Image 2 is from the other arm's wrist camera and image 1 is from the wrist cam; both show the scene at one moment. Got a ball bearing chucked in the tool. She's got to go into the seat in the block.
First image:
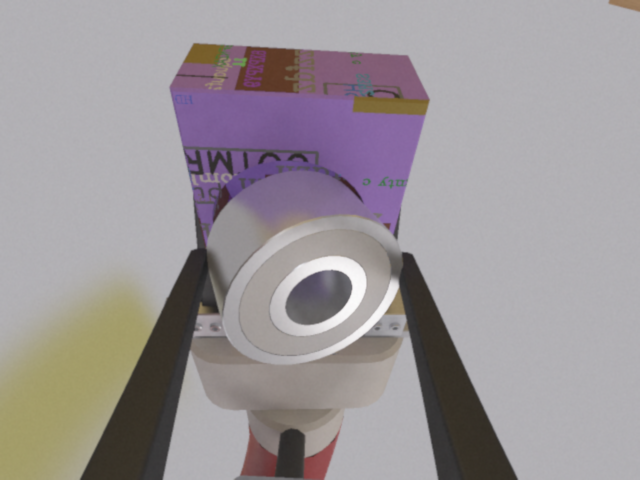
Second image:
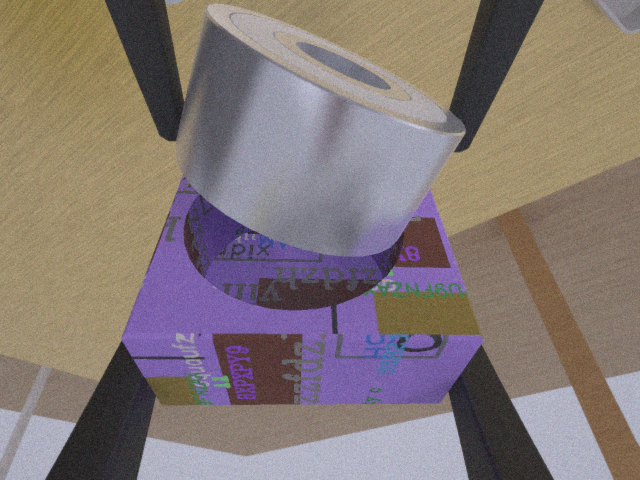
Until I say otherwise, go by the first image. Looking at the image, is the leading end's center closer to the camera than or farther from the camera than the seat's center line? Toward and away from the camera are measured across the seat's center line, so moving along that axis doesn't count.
closer
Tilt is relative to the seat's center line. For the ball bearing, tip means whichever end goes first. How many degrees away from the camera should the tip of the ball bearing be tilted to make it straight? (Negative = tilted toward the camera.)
-11°
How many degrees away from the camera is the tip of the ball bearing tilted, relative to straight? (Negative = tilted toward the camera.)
11°
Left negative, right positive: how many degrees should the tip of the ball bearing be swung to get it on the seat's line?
19°
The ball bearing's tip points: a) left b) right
a
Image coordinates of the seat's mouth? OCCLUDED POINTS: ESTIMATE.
[290, 224]
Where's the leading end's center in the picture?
[290, 245]
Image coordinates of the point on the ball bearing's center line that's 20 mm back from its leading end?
[315, 291]
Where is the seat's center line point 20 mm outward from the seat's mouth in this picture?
[288, 276]
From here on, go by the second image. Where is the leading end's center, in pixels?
[297, 178]
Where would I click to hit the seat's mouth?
[296, 219]
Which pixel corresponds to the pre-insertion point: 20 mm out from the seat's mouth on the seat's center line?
[297, 137]
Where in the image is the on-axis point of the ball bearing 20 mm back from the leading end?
[337, 81]
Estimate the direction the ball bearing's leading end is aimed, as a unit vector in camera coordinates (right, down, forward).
[-0.39, 0.77, 0.51]
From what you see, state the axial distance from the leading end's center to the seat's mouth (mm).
10 mm
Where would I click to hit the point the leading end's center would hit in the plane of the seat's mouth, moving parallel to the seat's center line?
[296, 215]
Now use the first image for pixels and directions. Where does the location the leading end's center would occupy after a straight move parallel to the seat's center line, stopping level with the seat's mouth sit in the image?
[291, 221]
